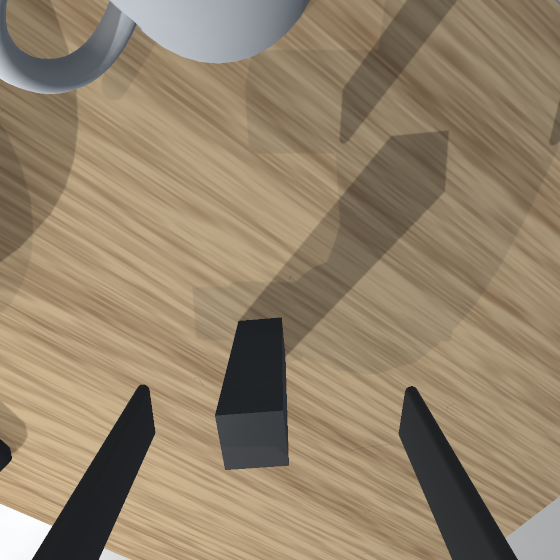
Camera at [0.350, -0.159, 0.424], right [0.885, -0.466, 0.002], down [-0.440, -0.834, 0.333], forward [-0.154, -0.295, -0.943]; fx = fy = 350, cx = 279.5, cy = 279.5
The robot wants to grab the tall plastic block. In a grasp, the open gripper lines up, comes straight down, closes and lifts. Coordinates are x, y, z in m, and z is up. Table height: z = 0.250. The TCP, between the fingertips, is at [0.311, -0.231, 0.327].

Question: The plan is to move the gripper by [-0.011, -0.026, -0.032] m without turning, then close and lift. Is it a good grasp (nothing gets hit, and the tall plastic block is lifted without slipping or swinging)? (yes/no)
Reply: yes

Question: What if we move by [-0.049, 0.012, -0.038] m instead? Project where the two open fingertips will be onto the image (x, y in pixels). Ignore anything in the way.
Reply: [76, 376] and [262, 377]

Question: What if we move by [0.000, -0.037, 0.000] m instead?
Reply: [210, 483] and [437, 484]

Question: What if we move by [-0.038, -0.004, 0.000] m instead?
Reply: [71, 458] and [306, 460]

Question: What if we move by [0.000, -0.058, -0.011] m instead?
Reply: [242, 493] and [443, 493]
